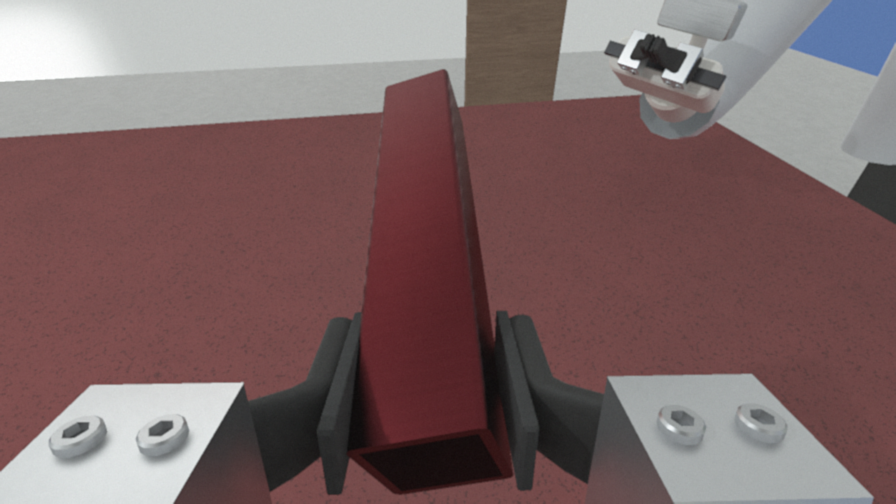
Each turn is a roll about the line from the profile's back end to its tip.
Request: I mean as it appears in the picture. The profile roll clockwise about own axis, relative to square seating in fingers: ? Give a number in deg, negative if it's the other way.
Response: -16

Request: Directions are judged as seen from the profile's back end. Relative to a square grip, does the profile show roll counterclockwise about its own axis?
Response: yes

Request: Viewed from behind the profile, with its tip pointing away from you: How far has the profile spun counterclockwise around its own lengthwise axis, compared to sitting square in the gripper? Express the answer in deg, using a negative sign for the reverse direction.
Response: 16

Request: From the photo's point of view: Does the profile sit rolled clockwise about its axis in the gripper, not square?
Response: no
